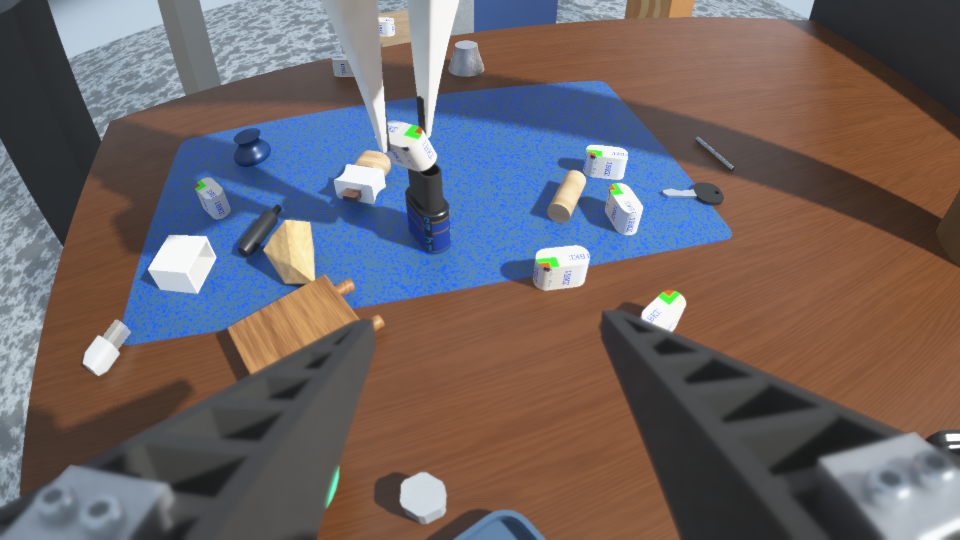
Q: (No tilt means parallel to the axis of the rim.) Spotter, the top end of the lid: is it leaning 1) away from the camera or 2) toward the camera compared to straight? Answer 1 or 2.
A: 2
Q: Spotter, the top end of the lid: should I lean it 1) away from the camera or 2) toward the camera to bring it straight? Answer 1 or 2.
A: 1
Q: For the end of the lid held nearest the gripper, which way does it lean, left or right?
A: left
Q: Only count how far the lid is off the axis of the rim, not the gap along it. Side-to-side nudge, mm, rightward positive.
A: 5 mm
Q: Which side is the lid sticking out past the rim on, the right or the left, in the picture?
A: left
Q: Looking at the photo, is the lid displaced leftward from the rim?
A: Yes
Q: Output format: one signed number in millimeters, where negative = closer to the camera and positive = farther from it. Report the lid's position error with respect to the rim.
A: -4
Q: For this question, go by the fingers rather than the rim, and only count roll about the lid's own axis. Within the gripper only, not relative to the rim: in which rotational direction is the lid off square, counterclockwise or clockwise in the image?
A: Counterclockwise
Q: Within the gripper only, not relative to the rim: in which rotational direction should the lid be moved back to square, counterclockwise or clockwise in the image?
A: Clockwise
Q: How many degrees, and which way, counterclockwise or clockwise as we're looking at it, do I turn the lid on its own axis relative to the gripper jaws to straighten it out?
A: 19.8 degrees clockwise
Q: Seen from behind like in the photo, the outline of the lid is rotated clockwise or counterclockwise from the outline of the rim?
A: counterclockwise
